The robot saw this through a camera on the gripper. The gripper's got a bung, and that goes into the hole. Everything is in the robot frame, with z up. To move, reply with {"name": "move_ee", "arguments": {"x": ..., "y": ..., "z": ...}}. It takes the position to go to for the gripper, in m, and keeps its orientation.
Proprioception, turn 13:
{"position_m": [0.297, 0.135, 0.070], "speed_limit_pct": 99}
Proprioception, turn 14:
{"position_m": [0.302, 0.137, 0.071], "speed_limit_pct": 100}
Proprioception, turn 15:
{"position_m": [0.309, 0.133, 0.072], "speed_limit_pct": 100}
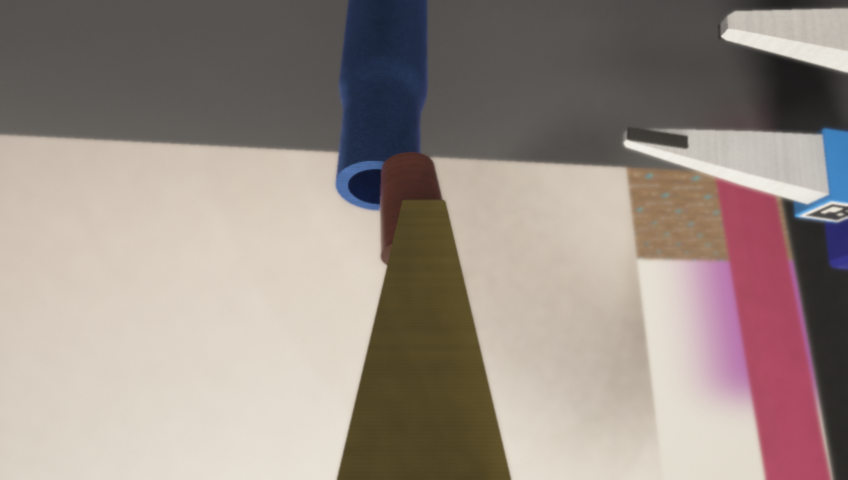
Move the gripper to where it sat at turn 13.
{"name": "move_ee", "arguments": {"x": 0.297, "y": 0.135, "z": 0.070}}
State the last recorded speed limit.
100%
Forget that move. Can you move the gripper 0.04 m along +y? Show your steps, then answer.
Now at [0.309, 0.133, 0.072]
Move by [0.000, 0.040, 0.000]
x: 0.309 + 0.000 = 0.309
y: 0.133 + 0.040 = 0.173
z: 0.072 + 0.000 = 0.072
=> {"name": "move_ee", "arguments": {"x": 0.309, "y": 0.173, "z": 0.072}}
